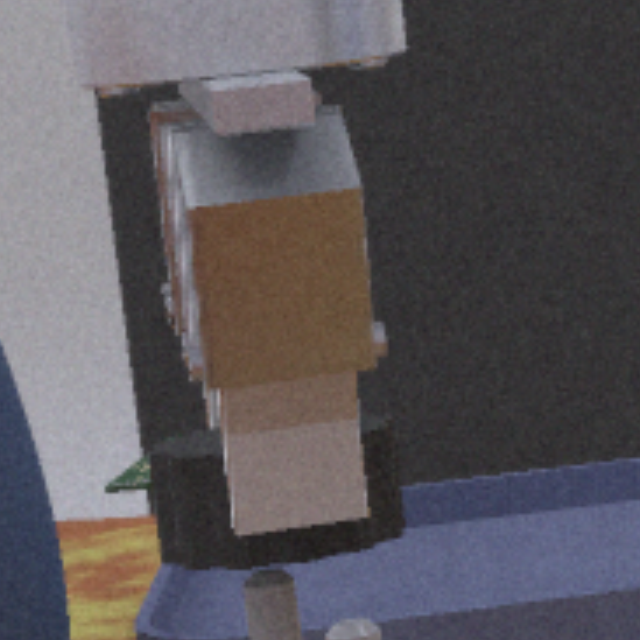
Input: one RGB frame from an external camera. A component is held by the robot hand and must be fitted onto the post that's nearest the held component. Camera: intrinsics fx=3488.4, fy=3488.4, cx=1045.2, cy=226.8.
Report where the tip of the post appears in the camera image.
[267, 571]

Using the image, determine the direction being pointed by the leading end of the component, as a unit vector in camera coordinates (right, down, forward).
[0.09, 0.99, 0.10]

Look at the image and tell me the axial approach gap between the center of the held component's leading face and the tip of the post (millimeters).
3.3 mm

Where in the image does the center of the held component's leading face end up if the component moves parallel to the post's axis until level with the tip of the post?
[287, 568]

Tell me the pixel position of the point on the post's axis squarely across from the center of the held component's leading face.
[264, 547]

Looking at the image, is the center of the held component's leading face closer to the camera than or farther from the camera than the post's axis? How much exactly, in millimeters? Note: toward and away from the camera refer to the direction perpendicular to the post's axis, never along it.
Can't tell exactly from this view: probably between 3.0 mm closer and 7.0 mm farther. A closer look or another angle would help.

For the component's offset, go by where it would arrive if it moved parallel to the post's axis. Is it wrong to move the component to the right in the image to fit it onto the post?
Yes

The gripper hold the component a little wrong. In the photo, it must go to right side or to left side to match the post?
Left side
